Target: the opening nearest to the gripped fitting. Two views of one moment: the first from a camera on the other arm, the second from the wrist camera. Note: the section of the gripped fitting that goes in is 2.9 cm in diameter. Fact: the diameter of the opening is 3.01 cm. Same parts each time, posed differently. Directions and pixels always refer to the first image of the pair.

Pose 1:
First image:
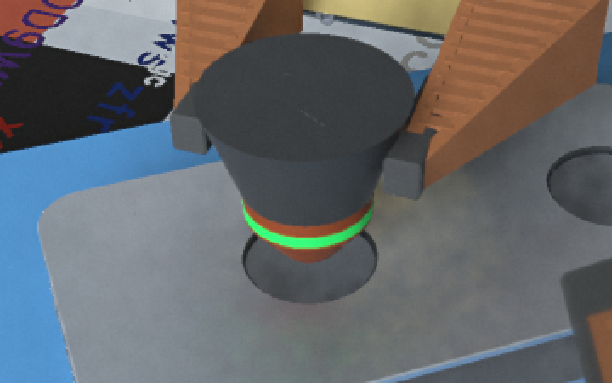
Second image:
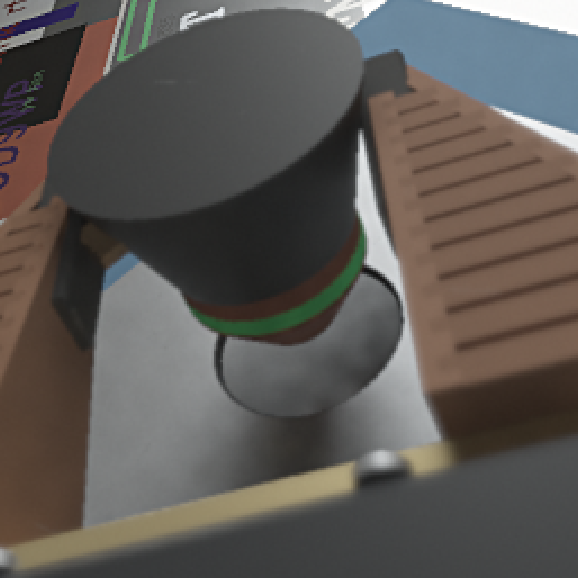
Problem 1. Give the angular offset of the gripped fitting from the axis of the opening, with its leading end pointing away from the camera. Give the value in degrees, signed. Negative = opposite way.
0

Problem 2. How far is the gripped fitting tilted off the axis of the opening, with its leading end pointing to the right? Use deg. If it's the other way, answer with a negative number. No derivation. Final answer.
0

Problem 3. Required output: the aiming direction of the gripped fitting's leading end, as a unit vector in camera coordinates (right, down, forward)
[-0.01, 0.74, 0.67]

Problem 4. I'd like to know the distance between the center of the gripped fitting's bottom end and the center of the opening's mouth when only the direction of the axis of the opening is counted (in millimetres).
4.2 mm

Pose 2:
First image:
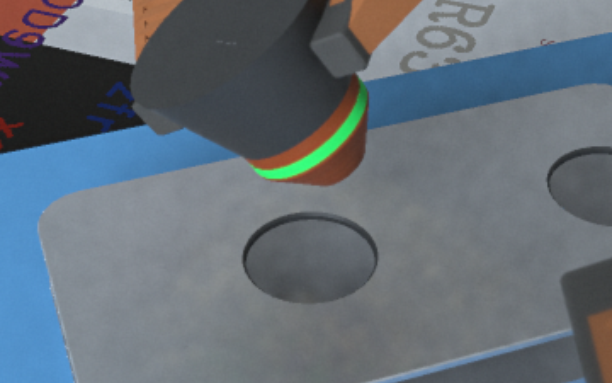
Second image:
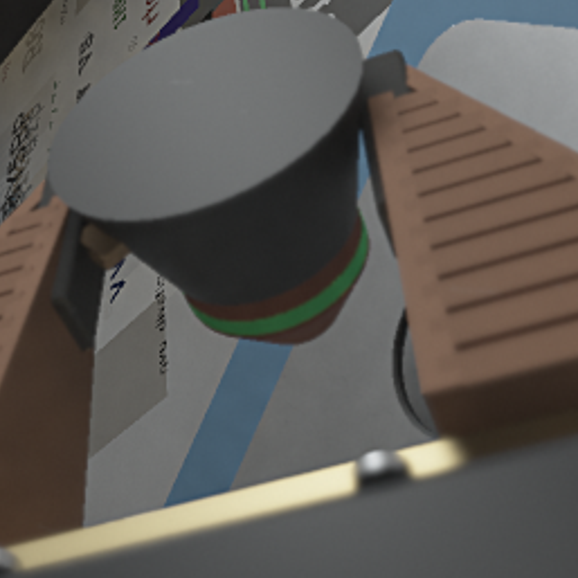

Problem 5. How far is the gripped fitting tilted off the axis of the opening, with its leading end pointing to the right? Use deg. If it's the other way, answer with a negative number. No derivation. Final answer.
33

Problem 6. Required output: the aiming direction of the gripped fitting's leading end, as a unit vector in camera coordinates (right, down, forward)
[0.54, 0.62, 0.58]

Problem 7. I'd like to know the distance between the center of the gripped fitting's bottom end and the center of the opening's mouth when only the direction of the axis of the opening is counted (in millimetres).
29.1 mm

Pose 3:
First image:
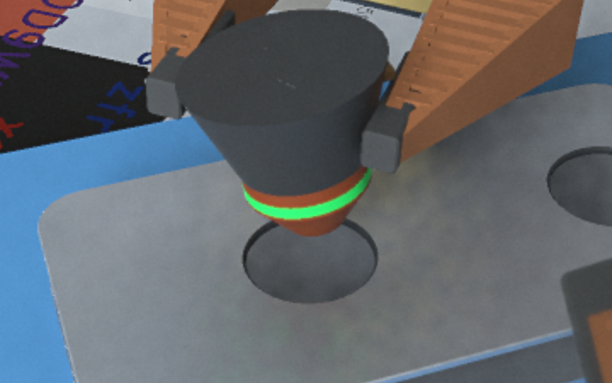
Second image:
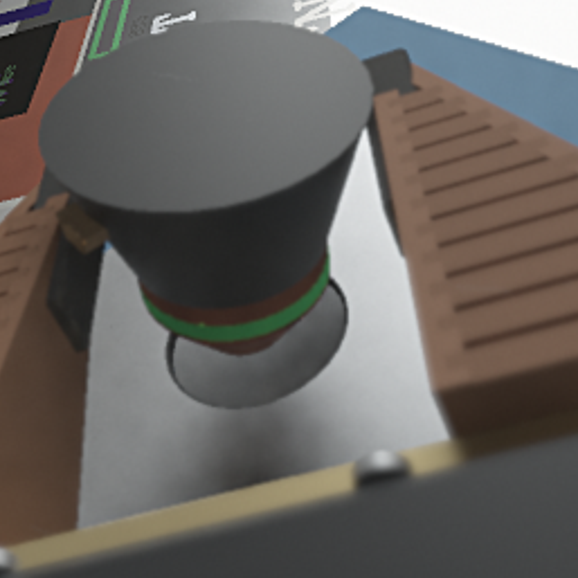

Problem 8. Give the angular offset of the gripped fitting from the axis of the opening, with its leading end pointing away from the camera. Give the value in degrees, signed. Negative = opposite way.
-3

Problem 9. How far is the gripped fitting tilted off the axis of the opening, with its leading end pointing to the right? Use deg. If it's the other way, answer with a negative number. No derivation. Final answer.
9

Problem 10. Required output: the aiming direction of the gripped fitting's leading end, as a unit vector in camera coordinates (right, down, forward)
[0.15, 0.76, 0.63]

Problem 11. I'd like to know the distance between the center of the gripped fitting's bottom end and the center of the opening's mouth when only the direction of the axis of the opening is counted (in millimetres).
7.0 mm

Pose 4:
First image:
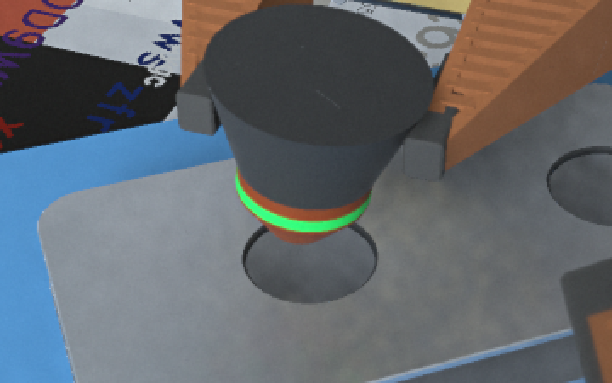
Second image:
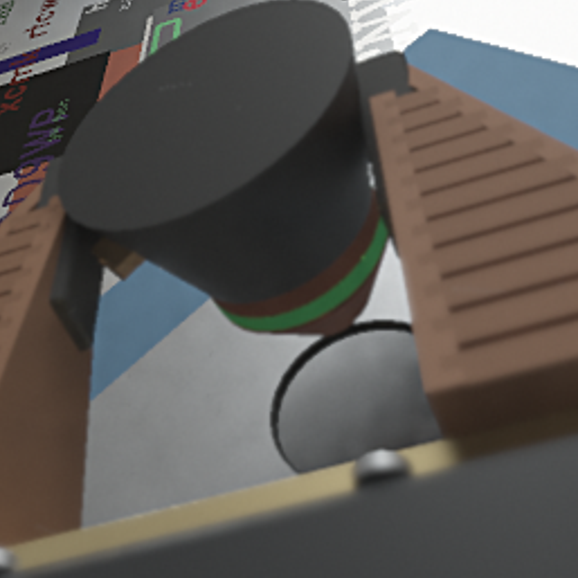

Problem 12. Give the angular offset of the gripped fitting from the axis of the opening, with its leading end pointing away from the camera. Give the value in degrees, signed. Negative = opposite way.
3

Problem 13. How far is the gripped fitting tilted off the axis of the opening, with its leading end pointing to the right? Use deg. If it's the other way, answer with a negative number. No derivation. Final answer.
-7

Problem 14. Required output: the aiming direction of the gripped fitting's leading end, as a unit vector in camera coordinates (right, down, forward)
[-0.14, 0.70, 0.70]

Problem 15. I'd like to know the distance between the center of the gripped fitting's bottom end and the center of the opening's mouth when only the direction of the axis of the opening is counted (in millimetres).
15.2 mm

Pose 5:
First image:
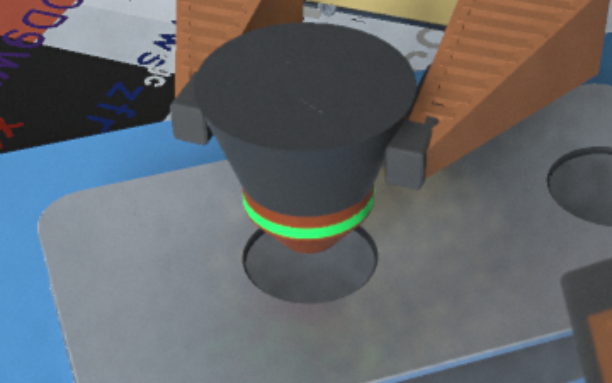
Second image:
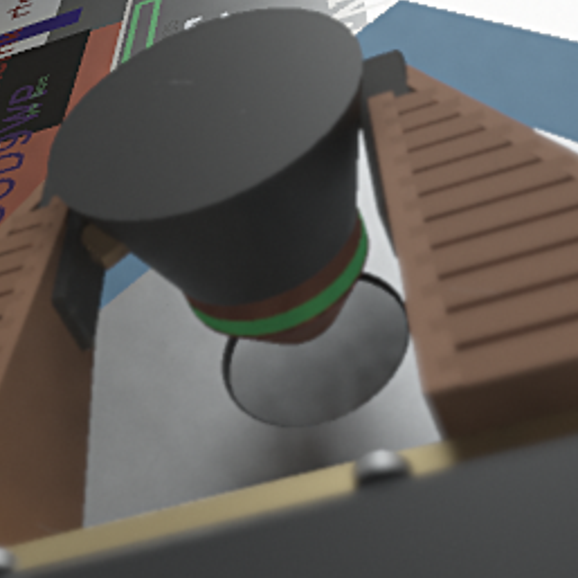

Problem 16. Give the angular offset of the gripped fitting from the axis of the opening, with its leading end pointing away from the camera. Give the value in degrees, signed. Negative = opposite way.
0

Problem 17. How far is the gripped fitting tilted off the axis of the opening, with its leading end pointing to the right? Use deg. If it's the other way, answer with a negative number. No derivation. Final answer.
0

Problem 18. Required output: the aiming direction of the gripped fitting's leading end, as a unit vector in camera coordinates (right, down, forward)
[-0.01, 0.74, 0.68]

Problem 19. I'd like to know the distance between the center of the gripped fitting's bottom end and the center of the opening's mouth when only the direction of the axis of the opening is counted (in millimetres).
6.9 mm
